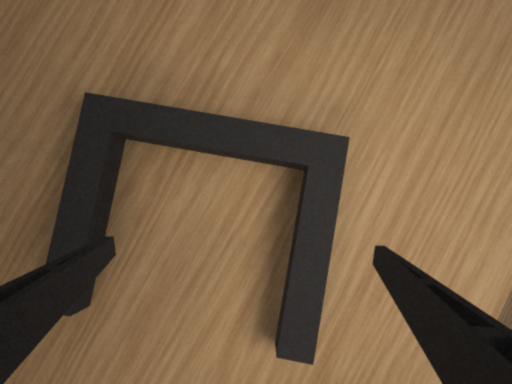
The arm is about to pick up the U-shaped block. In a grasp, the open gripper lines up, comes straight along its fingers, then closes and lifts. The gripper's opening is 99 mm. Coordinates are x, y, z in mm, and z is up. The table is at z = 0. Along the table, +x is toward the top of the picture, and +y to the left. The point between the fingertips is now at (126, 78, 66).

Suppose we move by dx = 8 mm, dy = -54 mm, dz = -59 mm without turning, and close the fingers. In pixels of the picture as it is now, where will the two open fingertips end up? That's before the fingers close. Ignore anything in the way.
(256, 220) and (427, 226)

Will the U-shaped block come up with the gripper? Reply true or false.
true

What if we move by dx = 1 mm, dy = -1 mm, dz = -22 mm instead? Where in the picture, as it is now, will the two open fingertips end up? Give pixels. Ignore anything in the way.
(141, 238) and (357, 245)

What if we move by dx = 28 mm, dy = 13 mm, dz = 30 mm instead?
(21, 160) and (363, 169)

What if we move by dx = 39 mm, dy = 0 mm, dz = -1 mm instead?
(119, 146) and (369, 153)

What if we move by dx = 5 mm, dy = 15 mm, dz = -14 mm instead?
(98, 229) and (326, 237)

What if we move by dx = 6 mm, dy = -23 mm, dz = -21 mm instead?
(187, 226) and (406, 233)

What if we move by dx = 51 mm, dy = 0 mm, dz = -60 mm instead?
(168, 149) and (332, 153)
